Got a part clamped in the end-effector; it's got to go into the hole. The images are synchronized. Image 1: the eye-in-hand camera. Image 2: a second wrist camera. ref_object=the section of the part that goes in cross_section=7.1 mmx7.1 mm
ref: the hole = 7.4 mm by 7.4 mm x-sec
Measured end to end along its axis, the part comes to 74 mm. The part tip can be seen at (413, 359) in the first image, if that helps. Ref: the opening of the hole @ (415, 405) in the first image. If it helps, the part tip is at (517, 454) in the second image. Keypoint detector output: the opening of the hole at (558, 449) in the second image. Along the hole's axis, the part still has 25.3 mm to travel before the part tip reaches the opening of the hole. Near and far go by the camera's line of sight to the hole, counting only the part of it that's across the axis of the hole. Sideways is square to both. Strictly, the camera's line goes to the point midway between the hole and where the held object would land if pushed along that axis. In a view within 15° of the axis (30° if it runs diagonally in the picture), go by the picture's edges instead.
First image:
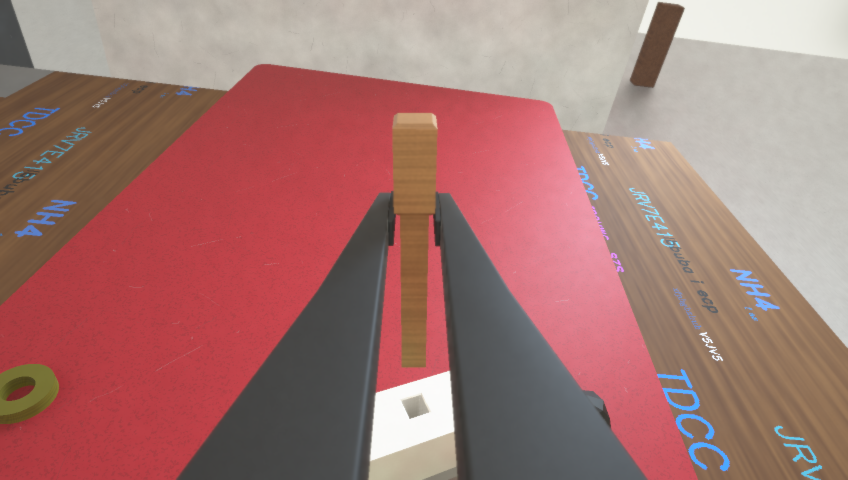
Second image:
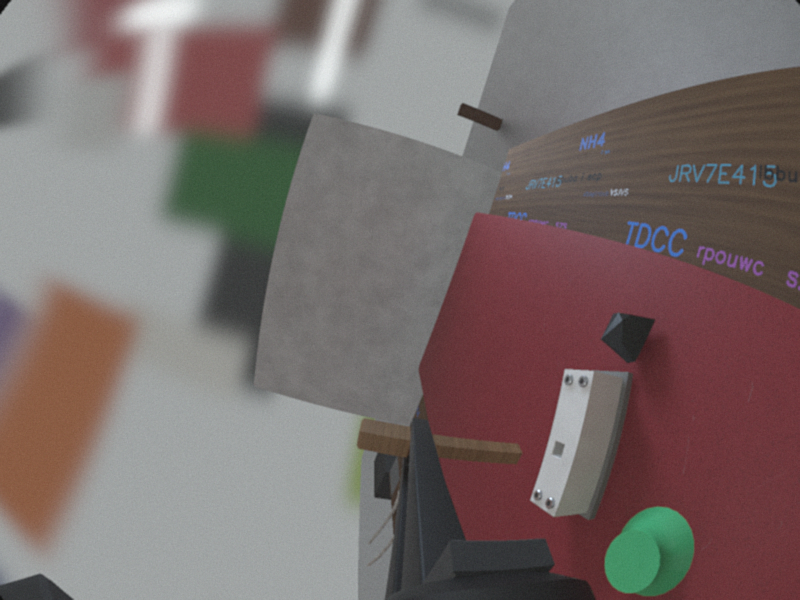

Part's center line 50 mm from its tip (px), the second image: (413, 442)
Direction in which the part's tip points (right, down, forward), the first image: [-0.01, 0.86, 0.51]
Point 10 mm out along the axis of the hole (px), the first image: (418, 387)
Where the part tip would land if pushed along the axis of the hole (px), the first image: (406, 409)

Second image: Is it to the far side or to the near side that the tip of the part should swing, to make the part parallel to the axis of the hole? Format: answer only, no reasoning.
Far side

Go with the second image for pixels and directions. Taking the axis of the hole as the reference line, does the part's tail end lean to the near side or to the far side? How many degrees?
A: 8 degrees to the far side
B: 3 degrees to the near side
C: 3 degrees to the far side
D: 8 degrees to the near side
A

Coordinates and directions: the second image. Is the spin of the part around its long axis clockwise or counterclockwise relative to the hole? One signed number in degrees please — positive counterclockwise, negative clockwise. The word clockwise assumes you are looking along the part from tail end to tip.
-24

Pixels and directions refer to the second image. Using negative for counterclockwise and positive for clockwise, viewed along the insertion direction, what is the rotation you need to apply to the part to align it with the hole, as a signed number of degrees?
-24°
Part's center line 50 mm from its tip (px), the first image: (414, 211)
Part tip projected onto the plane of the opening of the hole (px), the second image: (556, 456)
